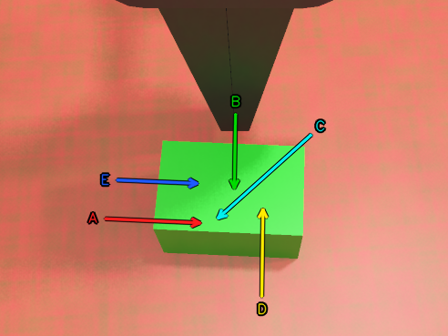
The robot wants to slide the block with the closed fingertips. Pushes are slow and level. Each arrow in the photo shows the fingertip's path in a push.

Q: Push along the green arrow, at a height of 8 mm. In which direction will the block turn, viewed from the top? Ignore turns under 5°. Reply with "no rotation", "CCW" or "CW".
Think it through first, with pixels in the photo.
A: The push goes from (235, 114) to (234, 187).
In the photo, it goes mostly down.
The center of mass is at (232, 201). Projected to the push's height, it's at (232, 207).
The push's line passes through the center of mass.
Pushing down, through the center of mass, slides it with almost no turn.
Answer: no rotation
